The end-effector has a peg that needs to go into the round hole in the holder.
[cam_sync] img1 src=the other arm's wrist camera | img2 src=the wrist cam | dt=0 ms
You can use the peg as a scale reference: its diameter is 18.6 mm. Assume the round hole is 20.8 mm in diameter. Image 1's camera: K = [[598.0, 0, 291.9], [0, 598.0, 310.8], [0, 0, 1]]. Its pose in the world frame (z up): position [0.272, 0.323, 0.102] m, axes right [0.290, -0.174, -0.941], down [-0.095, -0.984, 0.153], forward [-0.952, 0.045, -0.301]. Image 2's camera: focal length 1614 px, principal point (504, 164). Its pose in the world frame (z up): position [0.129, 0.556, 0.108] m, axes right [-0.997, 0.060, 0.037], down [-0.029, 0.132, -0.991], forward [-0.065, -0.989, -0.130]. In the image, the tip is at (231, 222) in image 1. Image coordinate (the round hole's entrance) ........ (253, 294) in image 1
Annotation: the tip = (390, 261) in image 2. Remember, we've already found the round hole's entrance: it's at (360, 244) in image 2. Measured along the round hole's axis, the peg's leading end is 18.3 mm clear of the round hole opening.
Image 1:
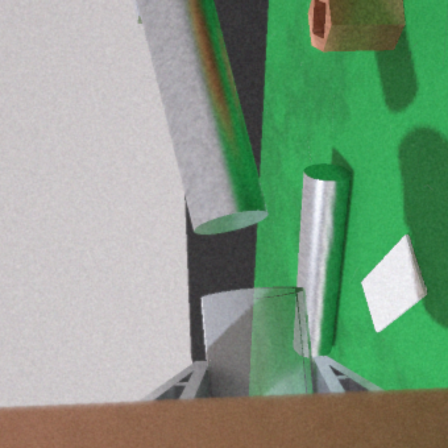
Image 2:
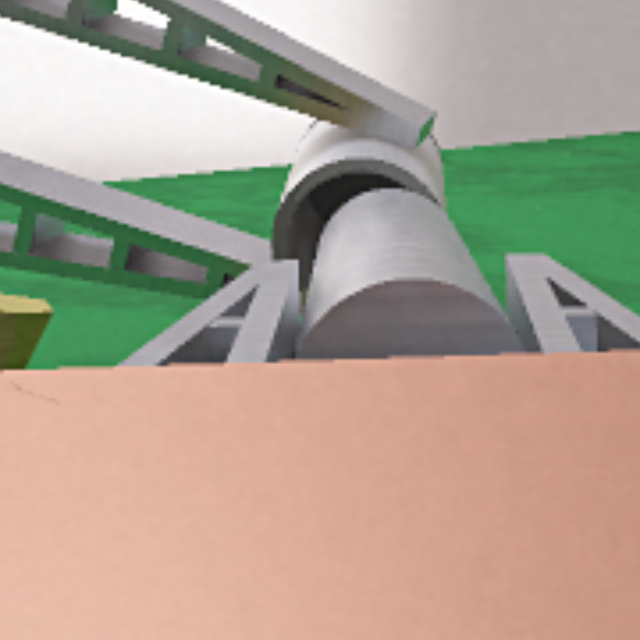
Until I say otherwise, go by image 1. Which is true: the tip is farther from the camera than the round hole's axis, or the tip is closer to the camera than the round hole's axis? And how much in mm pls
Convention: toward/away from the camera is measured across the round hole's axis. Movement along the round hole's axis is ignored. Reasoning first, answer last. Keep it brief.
Image 1: tip at (231, 222), round hole at (253, 294)
Image 2: tip at (390, 261), round hole at (360, 244)
Let g be the gap along the axis, d the offset away from image 1's camera, and s the offset to the right in image 1
s ≈ -3.8 mm
In image 1 it looks 17.9 mm out along the axis: 0.99 g - 0.1 d = 17.9
In image 2 it looks 4.0 mm across the axis (right is positive): 0.99 d - 0.14 s = 4.0
Solving: g = 18.4 mm, d = 3.5 mm
Answer: 3.5 mm farther

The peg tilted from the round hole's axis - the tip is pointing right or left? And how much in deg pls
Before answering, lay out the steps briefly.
Tip at (231, 222)
50 mm back along its center line: (182, 30)
If it were straight, that would be at (213, 27)
The difference has a component of 31.0 px left
At about 4.02 px/mm, that's 31.0 / 4.02 = 7.7 mm
Its back end leans asin(7.7 / 50) = 9° that way, so its tip points right
Answer: 9° right

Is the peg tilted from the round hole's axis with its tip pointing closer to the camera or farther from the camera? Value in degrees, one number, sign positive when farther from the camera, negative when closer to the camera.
0
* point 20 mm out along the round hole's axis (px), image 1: (245, 211)
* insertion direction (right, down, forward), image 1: [0.10, 0.99, -0.07]
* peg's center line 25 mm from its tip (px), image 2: (394, 288)
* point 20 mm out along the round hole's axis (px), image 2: (355, 285)
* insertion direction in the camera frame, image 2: [-0.06, -0.21, 0.98]
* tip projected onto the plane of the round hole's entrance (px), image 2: (391, 225)
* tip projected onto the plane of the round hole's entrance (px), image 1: (238, 297)

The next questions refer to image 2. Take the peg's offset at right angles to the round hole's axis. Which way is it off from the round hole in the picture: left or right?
Right

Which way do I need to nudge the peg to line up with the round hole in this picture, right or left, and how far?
Left, 4.3 mm
